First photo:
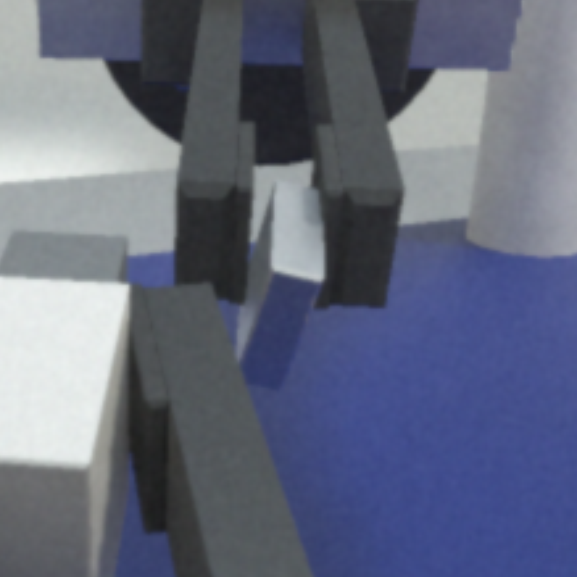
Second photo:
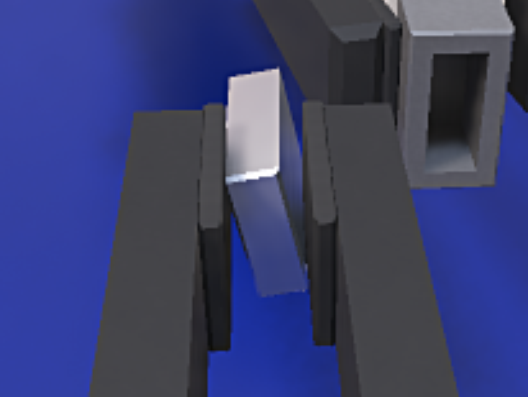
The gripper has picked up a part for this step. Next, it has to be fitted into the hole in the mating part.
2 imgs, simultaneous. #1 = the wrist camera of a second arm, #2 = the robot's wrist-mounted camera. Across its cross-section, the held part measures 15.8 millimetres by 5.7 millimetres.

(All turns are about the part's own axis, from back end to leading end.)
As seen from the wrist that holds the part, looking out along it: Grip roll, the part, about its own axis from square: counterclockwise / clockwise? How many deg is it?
Counterclockwise, 11°

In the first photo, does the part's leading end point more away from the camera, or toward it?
Toward
